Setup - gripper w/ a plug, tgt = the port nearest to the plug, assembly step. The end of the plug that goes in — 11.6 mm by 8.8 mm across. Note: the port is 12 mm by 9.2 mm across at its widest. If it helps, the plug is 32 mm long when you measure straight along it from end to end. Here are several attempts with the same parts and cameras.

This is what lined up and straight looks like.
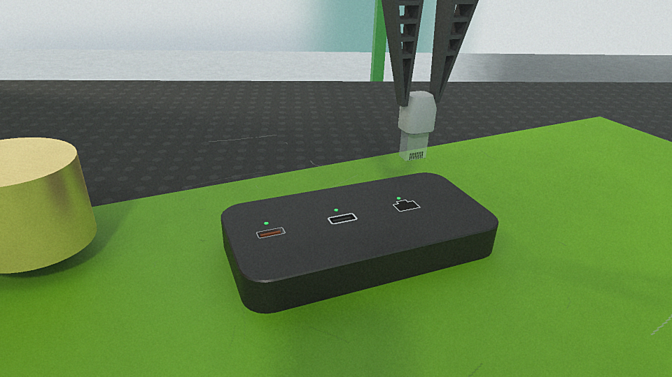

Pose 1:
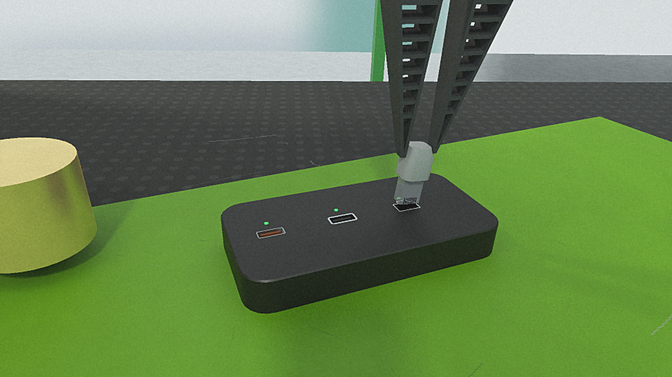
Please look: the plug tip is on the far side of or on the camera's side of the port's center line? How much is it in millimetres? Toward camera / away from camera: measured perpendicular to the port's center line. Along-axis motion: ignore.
Far side, 1 mm

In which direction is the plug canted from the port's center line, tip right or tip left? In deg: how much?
Left, 6°
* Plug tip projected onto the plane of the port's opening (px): (405, 204)

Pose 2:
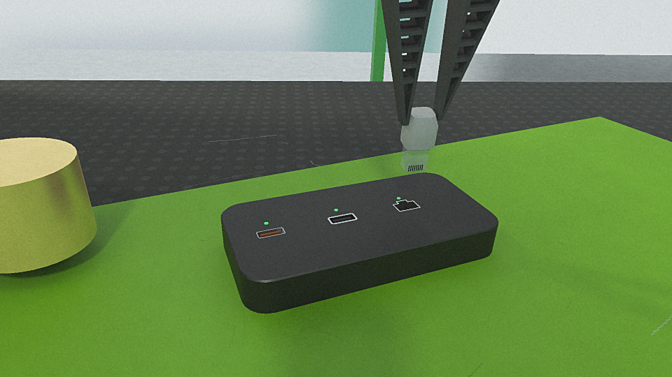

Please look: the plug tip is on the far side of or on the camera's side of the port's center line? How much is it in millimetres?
Far side, 2 mm

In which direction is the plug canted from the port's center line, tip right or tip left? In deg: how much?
Left, 2°
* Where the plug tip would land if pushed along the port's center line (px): (408, 204)

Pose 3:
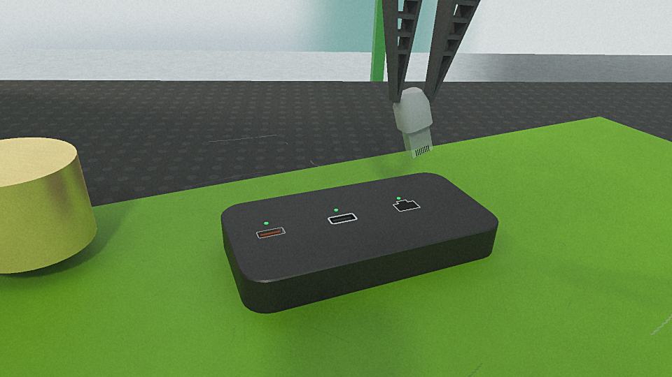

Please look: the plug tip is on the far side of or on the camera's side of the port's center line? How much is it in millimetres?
Far side, 2 mm

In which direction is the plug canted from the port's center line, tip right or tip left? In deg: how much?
Right, 15°
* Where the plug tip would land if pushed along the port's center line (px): (413, 204)

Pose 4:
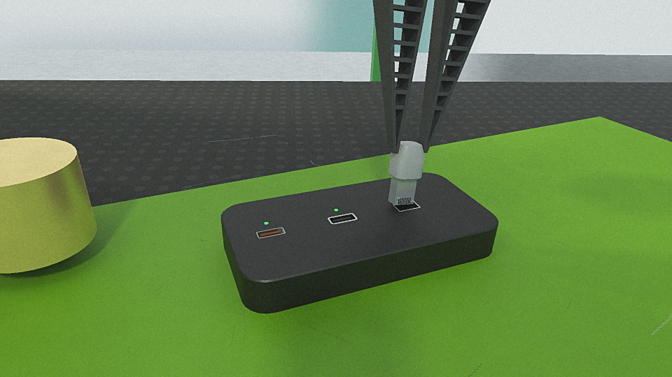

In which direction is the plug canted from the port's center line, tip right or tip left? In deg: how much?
Left, 2°
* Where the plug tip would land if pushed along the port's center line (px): (400, 205)

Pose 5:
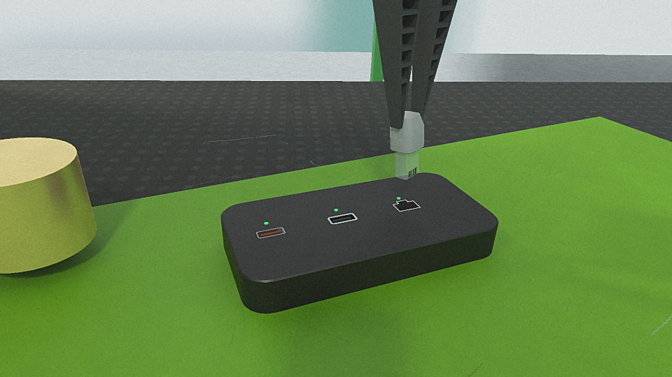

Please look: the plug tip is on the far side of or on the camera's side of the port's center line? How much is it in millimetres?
Far side, 2 mm

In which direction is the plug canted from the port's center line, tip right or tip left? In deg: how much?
Right, 6°
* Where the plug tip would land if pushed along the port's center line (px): (403, 203)
